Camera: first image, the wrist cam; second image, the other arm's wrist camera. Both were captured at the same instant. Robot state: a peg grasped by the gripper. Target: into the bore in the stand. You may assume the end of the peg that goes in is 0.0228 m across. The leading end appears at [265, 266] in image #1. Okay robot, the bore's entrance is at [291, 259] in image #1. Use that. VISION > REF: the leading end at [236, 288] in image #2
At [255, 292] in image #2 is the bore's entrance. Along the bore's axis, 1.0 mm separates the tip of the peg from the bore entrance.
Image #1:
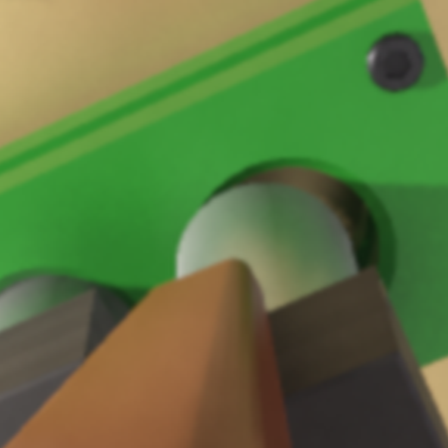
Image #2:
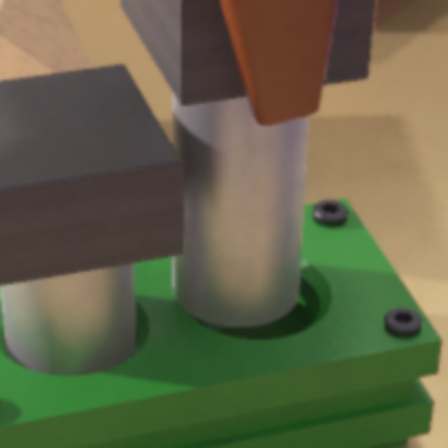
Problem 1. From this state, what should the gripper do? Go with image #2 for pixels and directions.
Move the peg 4 mm right. Then guide it straight in.
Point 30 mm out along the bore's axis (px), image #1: [309, 364]
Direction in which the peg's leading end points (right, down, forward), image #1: [-0.06, -0.52, 0.85]
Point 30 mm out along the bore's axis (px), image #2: [261, 147]
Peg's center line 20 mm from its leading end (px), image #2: [238, 193]
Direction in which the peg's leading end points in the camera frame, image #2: [-0.07, 0.68, 0.73]
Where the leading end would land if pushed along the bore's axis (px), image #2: [235, 292]
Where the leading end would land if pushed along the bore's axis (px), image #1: [264, 263]
